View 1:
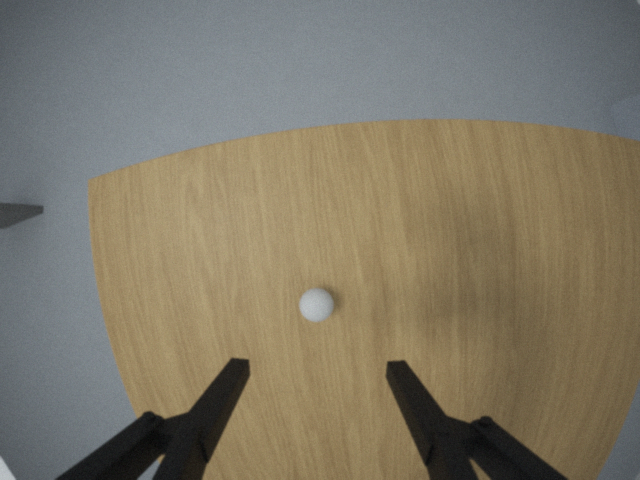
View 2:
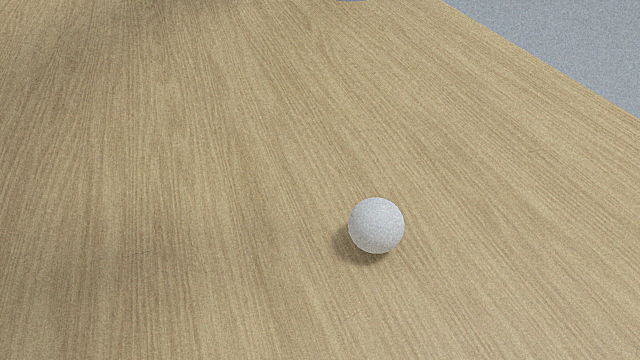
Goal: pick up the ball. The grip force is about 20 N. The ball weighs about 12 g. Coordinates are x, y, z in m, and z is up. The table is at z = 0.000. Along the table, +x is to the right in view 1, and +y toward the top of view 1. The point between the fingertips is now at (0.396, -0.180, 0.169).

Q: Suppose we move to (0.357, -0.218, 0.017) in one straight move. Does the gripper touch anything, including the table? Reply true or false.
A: false
